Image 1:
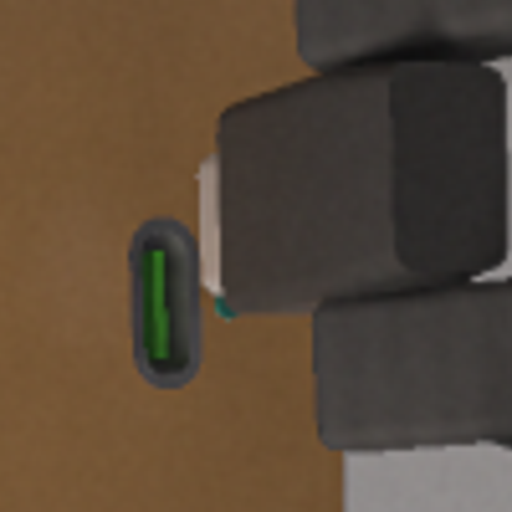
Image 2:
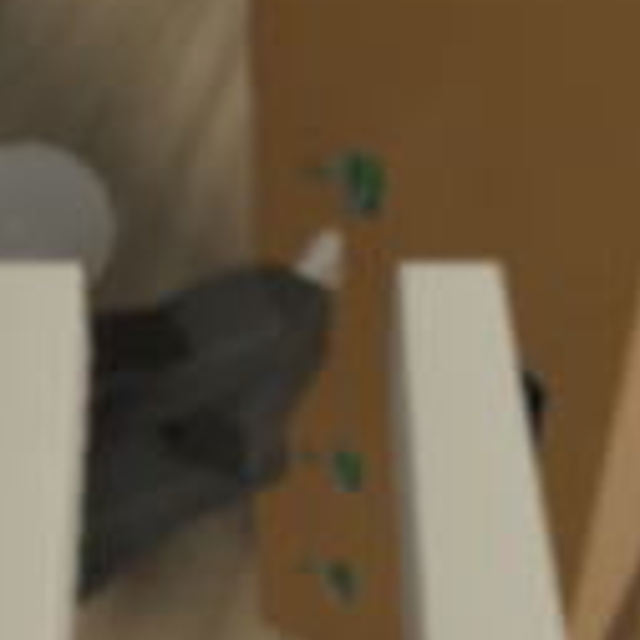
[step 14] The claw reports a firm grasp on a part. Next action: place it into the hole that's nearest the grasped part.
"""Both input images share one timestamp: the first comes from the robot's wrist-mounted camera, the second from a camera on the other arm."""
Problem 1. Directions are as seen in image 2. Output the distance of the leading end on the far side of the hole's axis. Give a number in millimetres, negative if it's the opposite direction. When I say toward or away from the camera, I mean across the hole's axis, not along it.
4
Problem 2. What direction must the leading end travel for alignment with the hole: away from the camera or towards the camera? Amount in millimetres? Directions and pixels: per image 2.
Towards, 4 mm
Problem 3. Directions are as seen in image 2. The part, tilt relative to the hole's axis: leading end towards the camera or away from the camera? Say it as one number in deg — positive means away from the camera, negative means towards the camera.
2
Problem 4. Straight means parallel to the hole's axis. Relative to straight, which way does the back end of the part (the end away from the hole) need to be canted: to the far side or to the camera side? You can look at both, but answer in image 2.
Far side
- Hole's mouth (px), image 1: [165, 303]
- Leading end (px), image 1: [216, 225]
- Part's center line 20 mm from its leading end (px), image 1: [403, 178]
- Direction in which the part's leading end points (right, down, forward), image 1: [-0.36, -0.07, 0.93]
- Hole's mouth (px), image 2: [362, 185]
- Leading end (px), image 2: [330, 254]
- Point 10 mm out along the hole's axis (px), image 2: [315, 257]
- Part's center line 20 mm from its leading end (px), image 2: [234, 407]
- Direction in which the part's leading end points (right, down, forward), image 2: [0.47, -0.63, 0.62]
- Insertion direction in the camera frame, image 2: [0.49, -0.64, 0.60]
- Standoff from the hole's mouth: 6 mm
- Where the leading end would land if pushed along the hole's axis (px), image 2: [359, 209]
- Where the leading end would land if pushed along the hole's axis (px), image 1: [165, 239]
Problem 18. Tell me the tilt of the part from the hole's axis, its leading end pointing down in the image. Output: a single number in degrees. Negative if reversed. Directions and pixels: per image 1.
-1
